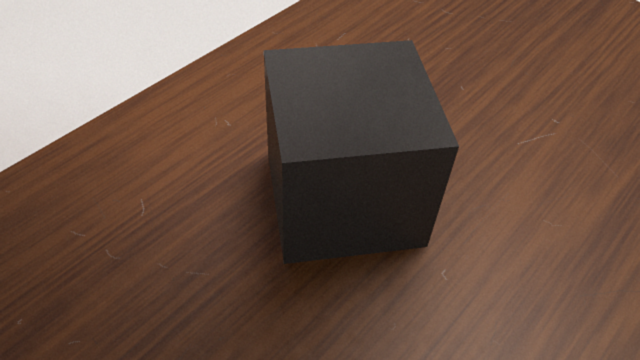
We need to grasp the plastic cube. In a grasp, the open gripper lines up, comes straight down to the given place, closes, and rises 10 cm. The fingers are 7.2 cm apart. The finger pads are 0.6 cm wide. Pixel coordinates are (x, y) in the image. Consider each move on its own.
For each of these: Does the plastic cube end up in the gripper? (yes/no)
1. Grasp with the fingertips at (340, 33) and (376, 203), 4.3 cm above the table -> yes
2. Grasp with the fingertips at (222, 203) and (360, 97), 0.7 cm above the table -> no
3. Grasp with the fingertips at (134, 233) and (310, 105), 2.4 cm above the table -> no
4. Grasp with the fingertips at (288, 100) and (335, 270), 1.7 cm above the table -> yes
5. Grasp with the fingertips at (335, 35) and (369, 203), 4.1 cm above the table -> yes
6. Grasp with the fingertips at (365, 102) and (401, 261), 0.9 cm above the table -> yes
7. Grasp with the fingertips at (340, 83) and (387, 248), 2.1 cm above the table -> yes
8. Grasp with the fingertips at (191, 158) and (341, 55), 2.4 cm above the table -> no
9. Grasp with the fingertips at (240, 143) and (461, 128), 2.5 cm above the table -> yes
